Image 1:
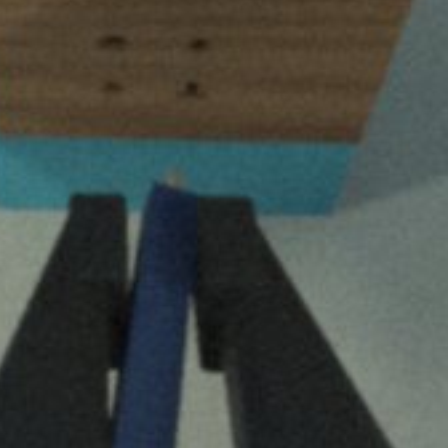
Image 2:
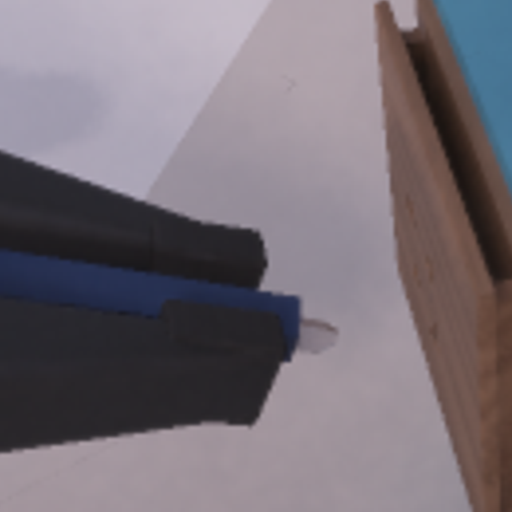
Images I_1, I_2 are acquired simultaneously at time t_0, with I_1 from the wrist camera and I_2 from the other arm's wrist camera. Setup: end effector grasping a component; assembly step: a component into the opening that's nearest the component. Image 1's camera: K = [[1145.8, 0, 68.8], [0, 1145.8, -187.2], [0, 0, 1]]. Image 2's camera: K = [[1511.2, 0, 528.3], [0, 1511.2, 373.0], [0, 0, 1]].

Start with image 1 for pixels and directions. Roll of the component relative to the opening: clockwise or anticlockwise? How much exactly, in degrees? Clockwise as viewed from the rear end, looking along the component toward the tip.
Unclear from this view: probably between 34° clockwise and 6° anticlockwise. I'd look again from closer, or from another side.

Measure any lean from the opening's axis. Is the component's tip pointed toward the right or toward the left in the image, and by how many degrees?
Toward the right, 7°

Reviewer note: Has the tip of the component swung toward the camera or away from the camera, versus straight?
The tip has swung 19° away from the camera.

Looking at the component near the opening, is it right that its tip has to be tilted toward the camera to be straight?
Yes

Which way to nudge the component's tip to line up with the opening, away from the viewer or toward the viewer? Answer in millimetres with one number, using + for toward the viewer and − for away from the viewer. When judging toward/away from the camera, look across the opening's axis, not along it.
0

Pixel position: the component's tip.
(175, 172)

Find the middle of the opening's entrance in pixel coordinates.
(191, 91)

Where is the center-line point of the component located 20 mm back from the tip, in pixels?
(159, 294)

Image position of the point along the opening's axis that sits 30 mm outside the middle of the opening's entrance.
(204, 307)

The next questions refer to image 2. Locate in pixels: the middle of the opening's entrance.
(434, 333)

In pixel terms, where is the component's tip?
(337, 336)

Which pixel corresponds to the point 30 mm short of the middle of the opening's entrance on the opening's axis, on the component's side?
(204, 377)

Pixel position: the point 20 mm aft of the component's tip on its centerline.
(182, 312)

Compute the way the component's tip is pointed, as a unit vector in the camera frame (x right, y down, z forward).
[0.94, 0.14, 0.30]

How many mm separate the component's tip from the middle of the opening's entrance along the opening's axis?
12 mm

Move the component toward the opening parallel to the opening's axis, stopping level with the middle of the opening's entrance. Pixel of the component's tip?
(429, 318)

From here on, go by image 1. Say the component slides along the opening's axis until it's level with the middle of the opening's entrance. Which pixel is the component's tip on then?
(171, 90)
